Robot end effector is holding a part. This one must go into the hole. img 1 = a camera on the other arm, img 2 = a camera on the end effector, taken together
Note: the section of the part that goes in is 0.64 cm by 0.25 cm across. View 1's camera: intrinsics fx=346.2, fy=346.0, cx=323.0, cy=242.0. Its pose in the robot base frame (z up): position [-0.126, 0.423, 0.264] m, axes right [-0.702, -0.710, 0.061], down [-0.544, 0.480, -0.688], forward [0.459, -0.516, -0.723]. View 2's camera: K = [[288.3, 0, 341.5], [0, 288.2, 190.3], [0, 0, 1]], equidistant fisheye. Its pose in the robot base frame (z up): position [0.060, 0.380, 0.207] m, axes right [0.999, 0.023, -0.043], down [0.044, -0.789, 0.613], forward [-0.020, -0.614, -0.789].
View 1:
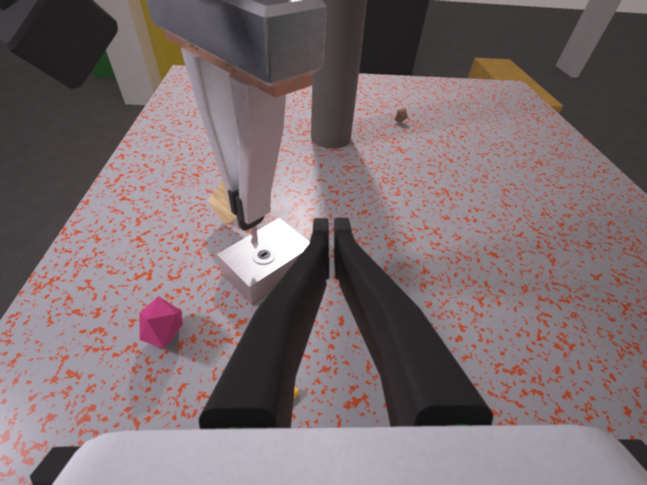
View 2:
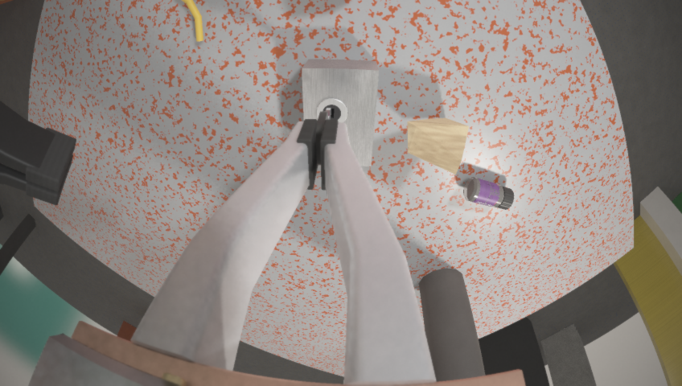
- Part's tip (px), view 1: (255, 248)
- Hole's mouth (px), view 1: (264, 254)
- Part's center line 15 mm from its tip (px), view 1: (253, 235)
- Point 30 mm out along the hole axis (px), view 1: (261, 230)
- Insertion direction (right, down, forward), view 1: [-0.06, 0.69, 0.72]
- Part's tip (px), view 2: (328, 109)
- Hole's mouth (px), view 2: (331, 113)
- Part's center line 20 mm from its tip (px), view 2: (325, 123)
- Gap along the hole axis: 15.4 mm
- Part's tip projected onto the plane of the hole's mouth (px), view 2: (330, 100)
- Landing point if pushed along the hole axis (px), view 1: (256, 259)

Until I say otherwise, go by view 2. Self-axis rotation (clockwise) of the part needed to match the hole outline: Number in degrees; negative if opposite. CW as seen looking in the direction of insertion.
0

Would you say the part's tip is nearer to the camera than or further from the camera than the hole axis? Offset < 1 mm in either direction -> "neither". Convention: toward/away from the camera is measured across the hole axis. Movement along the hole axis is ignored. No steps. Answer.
Nearer

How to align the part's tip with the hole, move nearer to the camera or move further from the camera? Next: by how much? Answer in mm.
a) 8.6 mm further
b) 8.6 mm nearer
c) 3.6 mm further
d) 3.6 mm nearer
a
